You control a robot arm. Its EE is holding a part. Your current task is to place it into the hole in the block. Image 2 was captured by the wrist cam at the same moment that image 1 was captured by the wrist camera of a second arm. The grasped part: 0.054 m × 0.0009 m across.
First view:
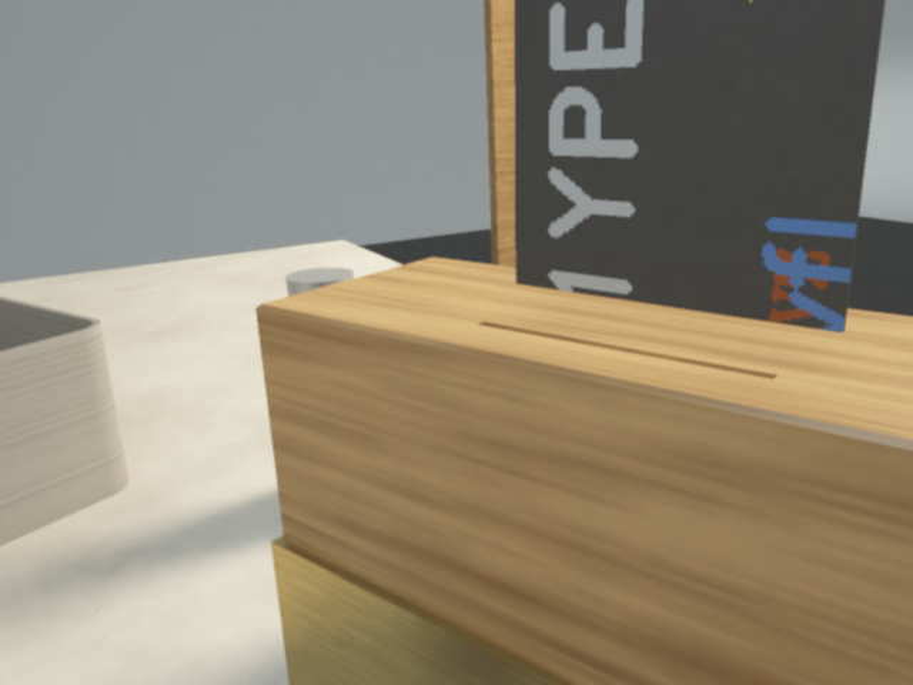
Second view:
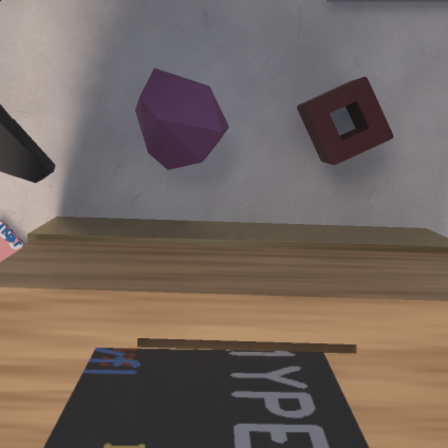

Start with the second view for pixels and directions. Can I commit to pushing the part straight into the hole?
Not yet. Shift the part 9 mm right and 3 mm farther from the camera. Then guide it straight in.

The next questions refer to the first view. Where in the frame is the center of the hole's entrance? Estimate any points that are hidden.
(609, 346)

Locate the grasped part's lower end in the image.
(659, 305)

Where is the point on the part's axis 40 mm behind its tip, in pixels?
(672, 31)

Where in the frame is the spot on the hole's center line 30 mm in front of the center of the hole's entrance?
(611, 165)

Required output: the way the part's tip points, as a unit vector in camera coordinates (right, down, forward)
[0.03, 0.95, 0.30]

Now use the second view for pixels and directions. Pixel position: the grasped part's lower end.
(209, 351)

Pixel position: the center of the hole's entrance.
(247, 345)

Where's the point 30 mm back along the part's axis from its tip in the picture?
(208, 410)

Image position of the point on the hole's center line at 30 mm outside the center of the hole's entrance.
(257, 398)

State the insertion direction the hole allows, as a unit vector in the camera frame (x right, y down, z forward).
[-0.01, 0.00, 1.00]

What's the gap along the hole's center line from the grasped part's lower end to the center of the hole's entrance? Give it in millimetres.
9 mm

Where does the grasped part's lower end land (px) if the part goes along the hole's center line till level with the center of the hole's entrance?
(209, 338)

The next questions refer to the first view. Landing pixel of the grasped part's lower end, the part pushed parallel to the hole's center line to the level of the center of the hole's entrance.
(657, 359)

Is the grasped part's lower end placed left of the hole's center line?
no
